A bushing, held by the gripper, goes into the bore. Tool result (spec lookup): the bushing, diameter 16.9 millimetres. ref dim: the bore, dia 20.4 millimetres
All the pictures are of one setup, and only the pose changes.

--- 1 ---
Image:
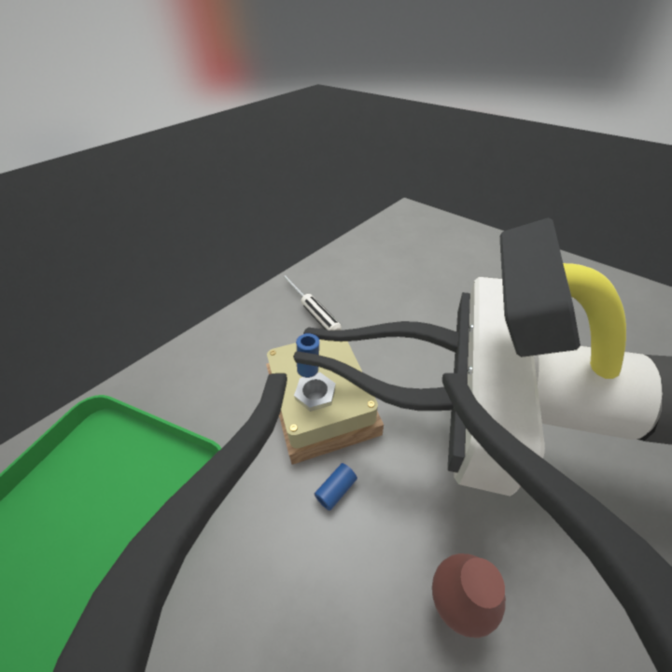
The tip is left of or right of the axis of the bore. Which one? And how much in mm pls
Left, 4 mm
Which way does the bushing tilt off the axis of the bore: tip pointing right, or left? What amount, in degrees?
Left, 6 degrees
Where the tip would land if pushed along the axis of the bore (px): (309, 384)

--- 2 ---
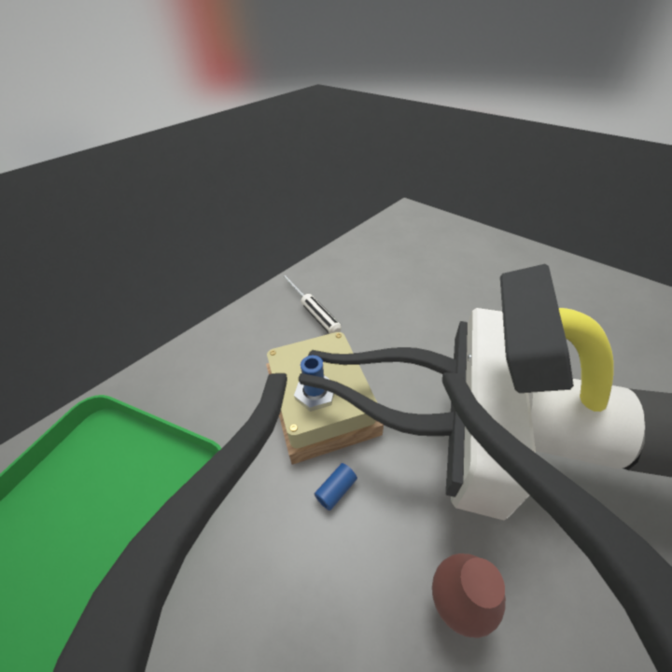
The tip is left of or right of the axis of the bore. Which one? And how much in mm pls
0 mm
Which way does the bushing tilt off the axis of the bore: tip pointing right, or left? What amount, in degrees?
0 degrees
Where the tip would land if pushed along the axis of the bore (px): (314, 388)

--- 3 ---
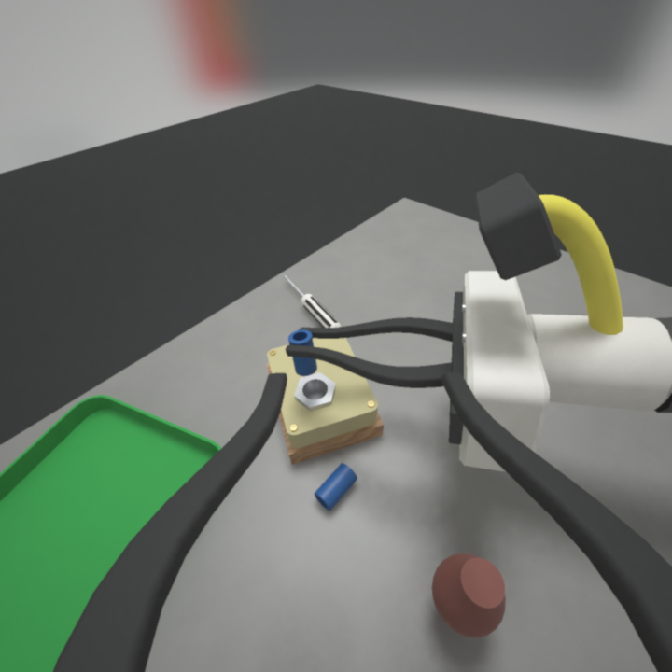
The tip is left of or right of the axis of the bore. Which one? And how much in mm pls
Left, 5 mm
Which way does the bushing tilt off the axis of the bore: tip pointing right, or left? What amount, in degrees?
Right, 2 degrees
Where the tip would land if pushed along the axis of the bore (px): (309, 388)

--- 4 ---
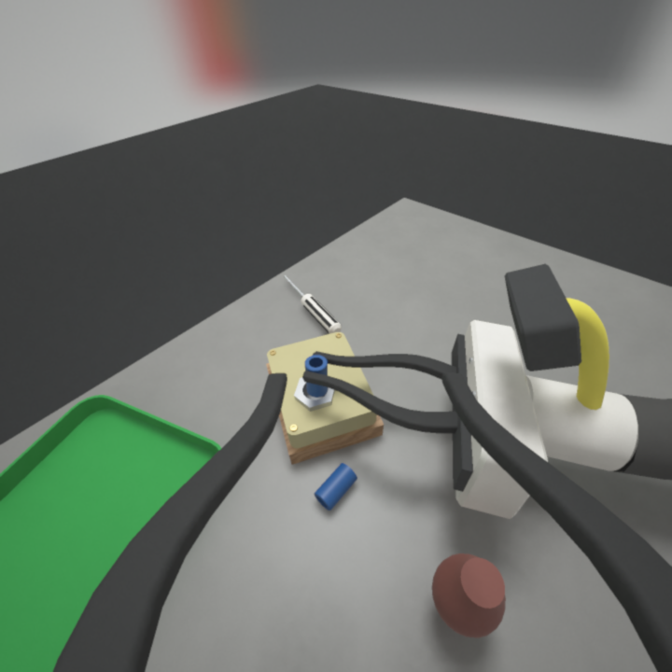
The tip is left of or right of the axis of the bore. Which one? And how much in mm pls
Right, 2 mm
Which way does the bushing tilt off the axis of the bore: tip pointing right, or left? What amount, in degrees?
Left, 2 degrees
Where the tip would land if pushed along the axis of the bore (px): (317, 389)

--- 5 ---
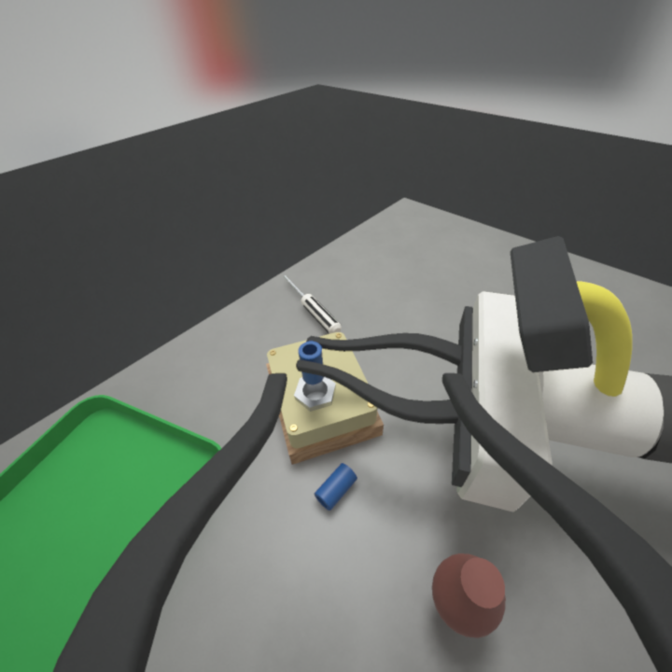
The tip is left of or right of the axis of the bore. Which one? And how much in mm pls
0 mm
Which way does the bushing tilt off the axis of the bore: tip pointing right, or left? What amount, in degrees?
0 degrees
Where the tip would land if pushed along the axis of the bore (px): (315, 389)

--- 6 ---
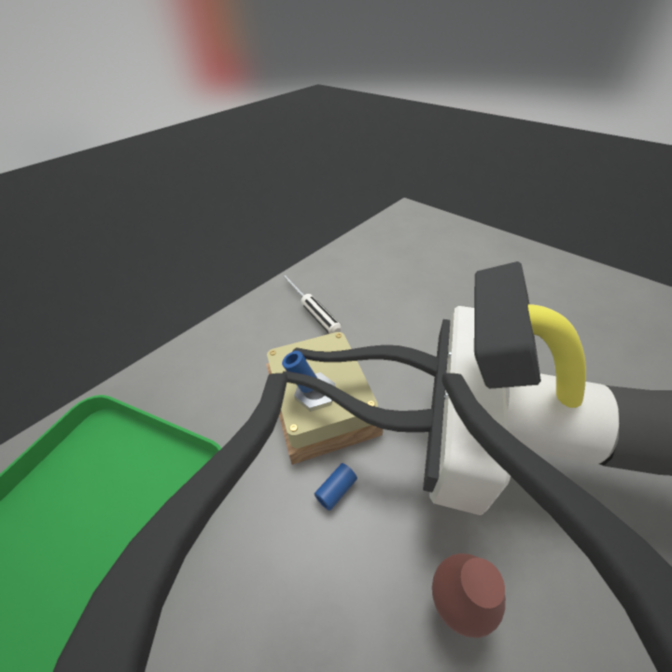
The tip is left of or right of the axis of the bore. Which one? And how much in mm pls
Left, 4 mm
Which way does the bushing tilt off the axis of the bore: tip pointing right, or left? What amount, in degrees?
Right, 19 degrees
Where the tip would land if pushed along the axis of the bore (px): (309, 388)

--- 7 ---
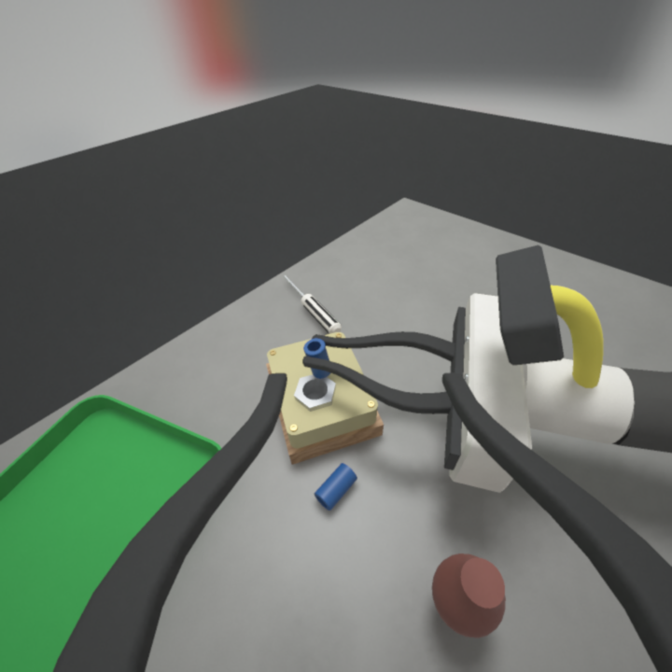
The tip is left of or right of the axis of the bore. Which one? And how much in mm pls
Right, 7 mm
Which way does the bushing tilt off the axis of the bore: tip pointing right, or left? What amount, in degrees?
Right, 8 degrees
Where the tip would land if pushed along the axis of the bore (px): (322, 373)

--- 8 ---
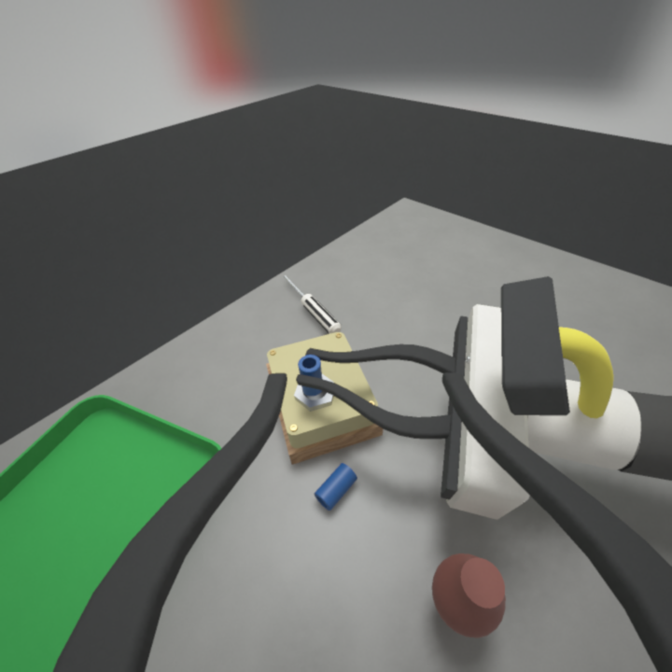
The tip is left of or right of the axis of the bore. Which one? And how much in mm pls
Left, 2 mm
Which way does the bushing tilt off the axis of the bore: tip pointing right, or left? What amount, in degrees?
0 degrees
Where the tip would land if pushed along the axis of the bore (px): (312, 389)
